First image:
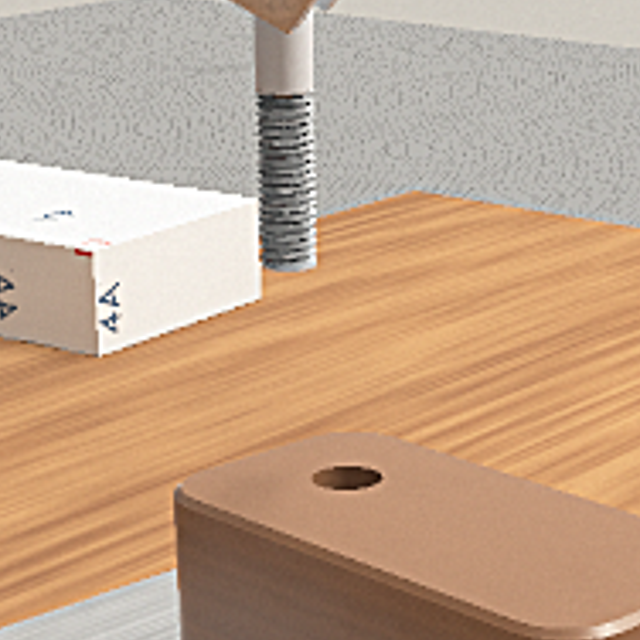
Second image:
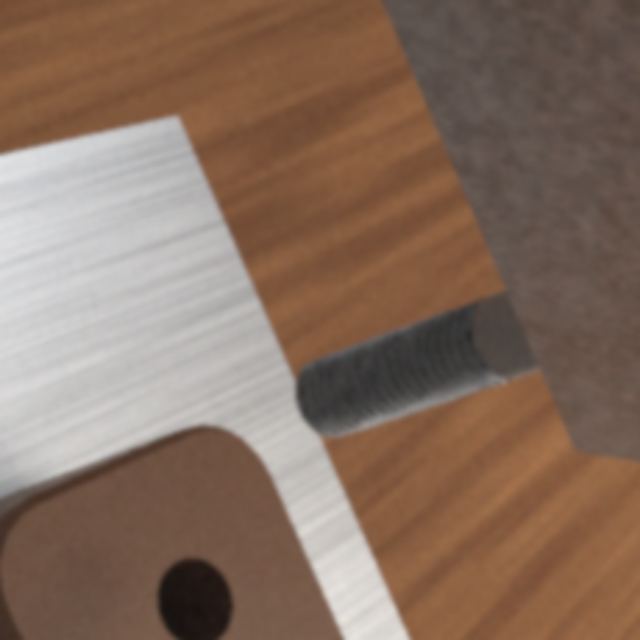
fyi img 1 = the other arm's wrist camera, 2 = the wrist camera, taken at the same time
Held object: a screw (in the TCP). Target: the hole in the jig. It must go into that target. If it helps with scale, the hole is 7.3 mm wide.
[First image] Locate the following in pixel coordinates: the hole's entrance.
(346, 478)
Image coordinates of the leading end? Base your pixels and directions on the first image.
(288, 265)
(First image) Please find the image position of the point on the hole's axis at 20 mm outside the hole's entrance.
(342, 286)
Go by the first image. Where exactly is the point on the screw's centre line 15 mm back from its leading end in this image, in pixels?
(285, 118)
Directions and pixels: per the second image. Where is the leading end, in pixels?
(323, 399)
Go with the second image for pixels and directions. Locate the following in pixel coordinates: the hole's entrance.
(195, 602)
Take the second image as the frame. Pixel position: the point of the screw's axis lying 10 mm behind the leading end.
(419, 366)
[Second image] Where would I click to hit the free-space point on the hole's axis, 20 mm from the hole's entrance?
(364, 557)
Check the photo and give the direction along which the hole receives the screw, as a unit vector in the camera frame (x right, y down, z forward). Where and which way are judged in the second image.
[-0.78, 0.22, 0.58]
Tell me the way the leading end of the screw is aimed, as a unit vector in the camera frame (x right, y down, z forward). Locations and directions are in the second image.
[-0.79, 0.22, 0.58]
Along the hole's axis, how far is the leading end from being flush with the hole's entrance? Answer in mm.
19 mm
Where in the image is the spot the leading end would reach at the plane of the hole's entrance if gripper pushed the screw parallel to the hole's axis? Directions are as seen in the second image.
(163, 457)
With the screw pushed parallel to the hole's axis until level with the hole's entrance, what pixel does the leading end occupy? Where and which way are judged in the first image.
(293, 445)
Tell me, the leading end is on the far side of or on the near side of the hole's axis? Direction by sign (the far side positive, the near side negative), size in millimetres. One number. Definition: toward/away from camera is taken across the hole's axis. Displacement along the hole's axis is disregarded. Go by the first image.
11
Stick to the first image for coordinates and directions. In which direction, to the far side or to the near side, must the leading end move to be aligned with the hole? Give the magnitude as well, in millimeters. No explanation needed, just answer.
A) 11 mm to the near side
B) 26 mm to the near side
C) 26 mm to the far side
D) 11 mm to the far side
A
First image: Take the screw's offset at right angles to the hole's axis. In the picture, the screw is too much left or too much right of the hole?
Too much left
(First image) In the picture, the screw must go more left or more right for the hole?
More right
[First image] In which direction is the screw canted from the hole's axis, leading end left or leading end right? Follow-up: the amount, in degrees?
0°
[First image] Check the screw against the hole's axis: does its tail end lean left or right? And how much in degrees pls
0°
